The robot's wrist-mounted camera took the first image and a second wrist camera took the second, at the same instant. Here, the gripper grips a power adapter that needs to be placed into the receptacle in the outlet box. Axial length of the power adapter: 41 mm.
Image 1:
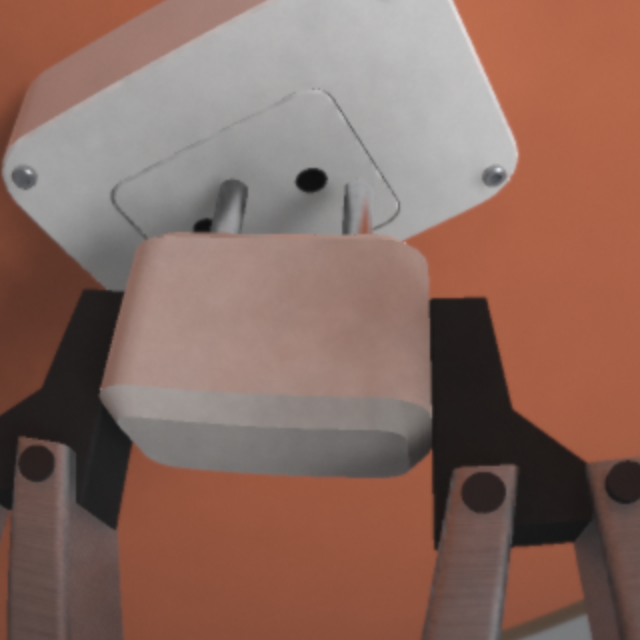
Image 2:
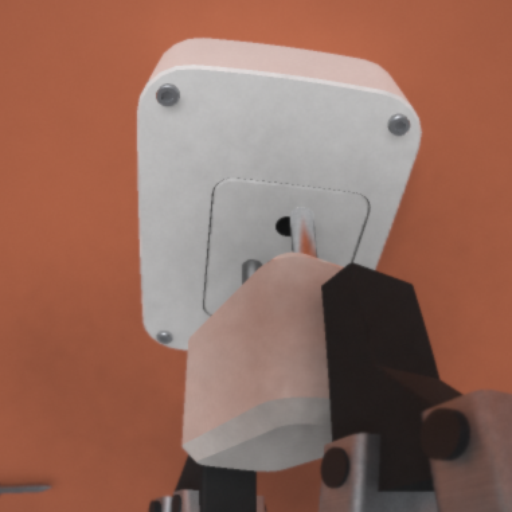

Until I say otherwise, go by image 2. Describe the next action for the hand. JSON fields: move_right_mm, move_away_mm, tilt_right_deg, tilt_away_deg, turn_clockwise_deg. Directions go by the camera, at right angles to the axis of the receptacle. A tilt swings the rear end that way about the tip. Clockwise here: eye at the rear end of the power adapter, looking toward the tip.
{"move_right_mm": 0.8, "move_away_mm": 8.1, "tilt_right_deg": 1, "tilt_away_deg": -15, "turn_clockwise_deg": -21}
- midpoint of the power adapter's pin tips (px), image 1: [296, 186]
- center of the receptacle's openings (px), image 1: [258, 205]
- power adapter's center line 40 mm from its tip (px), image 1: [266, 441]
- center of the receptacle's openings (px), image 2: [280, 262]
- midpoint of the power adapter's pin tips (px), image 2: [275, 240]
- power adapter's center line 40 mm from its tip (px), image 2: [280, 444]
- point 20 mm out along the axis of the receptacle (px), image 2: [283, 334]
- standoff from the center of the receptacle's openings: 2.7 mm
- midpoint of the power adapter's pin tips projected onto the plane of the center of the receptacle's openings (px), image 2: [274, 231]
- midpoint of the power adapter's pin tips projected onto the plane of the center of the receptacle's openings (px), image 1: [294, 175]
